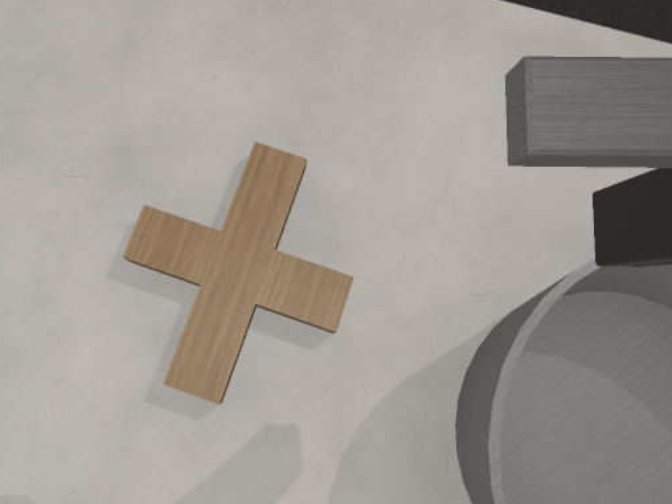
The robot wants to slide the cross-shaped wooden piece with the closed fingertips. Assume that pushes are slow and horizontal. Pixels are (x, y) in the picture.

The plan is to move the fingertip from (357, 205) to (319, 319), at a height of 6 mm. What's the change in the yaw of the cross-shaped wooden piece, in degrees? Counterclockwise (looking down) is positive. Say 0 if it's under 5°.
-29
